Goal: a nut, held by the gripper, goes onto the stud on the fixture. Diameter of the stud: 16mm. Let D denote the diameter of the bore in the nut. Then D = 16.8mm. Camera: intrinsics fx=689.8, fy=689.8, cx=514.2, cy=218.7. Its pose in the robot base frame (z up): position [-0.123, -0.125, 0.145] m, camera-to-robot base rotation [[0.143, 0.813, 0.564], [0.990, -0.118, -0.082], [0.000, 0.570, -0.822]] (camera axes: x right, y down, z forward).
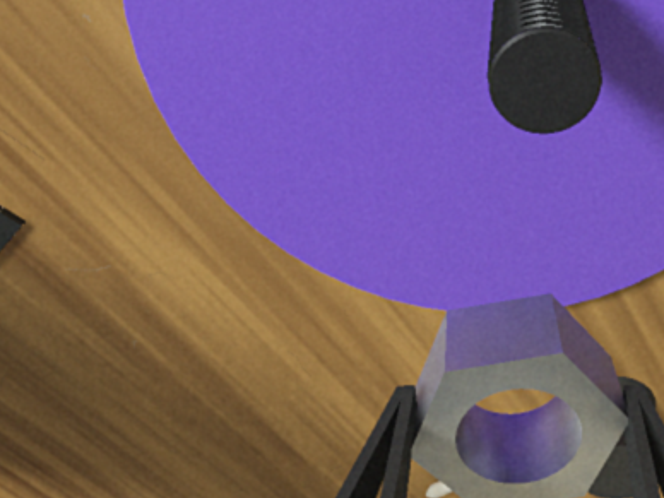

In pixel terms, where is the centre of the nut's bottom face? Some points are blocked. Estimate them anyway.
(512, 371)
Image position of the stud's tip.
(544, 84)
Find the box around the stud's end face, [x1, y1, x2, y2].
[491, 32, 598, 132]
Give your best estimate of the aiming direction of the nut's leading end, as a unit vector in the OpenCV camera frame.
[-0.07, -0.46, 0.89]
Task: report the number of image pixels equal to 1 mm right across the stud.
7.4
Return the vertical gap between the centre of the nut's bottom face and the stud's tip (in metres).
0.015
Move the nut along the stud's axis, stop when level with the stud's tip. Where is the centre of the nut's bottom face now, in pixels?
(512, 303)
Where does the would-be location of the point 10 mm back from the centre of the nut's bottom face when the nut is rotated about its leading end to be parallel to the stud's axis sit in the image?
(512, 425)
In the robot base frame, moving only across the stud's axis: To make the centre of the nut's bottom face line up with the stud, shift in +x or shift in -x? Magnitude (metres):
0.038 m -x
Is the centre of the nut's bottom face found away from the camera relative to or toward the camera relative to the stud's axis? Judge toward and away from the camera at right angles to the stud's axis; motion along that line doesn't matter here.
away
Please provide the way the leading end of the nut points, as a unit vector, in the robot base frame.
[0.12, -0.08, -0.99]
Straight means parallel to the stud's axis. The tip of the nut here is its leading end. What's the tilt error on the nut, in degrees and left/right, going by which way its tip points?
4.0° left
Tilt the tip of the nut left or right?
Right
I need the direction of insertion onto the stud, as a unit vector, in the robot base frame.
[0.00, 0.00, -1.00]
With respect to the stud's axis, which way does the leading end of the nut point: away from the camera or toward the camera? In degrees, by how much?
7.4 degrees away
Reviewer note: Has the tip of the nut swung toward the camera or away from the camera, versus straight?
The tip has swung 7.4° away from the camera.
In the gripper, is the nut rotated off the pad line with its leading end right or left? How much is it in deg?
3.7 degrees left
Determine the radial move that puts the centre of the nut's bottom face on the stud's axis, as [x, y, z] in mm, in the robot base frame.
[-38.2, 9.9, 0.0]
